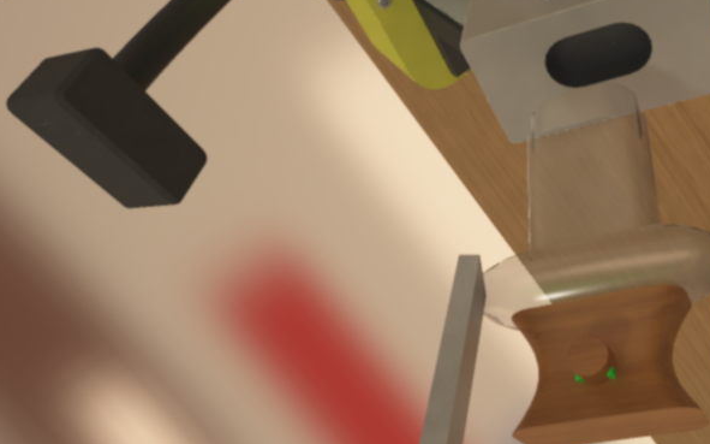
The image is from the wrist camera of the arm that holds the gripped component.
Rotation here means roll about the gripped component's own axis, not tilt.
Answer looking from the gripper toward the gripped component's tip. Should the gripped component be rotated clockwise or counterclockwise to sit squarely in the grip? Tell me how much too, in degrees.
clockwise, 17°
